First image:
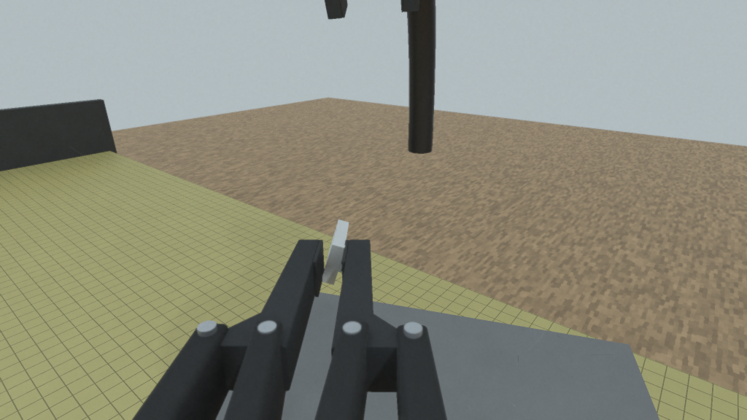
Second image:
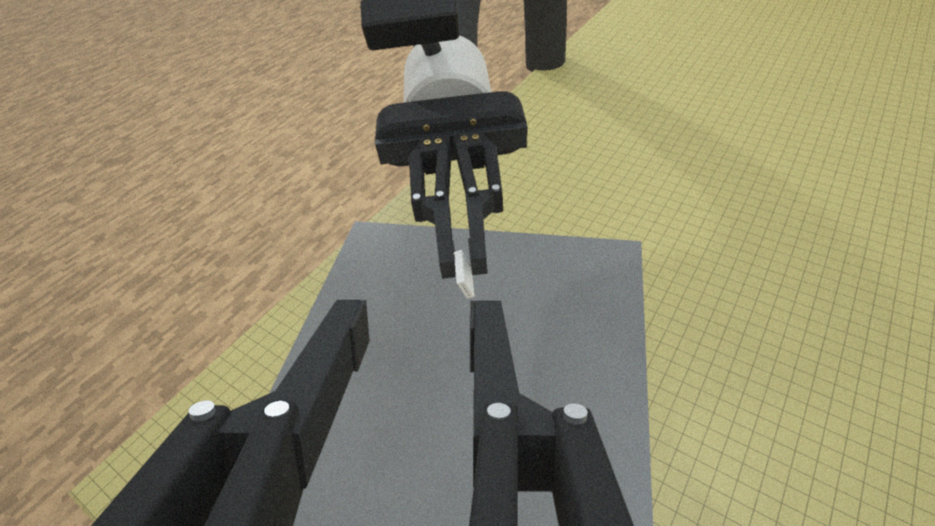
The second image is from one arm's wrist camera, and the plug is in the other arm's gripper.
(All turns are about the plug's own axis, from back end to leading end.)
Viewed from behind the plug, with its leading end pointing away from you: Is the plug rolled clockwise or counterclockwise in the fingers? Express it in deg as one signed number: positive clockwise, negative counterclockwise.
+17
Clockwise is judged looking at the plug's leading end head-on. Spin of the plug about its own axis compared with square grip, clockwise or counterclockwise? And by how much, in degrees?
17 degrees counterclockwise
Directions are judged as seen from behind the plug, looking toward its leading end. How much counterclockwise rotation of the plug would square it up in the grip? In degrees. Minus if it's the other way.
+17
